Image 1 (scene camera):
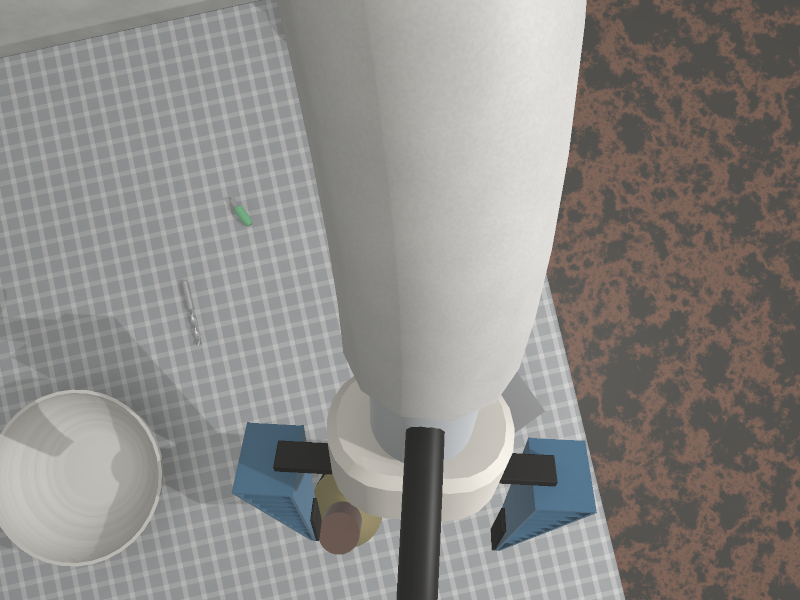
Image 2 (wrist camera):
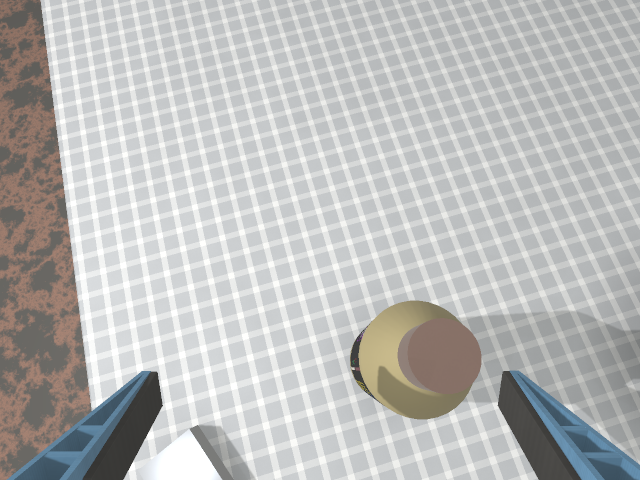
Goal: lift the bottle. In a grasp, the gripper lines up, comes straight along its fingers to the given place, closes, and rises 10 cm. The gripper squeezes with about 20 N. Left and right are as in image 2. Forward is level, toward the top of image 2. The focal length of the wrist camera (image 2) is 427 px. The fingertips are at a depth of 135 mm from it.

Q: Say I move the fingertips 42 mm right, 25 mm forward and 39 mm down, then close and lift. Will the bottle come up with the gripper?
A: Yes

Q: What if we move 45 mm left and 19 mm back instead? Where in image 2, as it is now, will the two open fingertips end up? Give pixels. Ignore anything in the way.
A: (8, 453) and (356, 454)

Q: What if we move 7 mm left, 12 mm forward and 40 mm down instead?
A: (184, 353) and (442, 352)
